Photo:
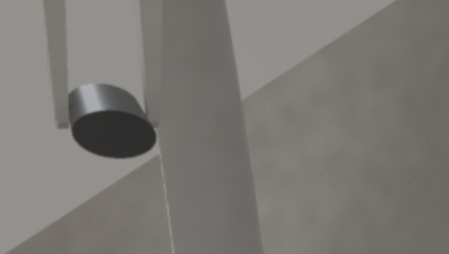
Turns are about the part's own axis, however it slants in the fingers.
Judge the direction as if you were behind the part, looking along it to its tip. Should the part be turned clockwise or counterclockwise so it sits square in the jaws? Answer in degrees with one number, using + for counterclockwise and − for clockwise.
-8
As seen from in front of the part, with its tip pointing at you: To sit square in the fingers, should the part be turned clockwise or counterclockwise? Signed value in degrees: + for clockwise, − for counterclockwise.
-8
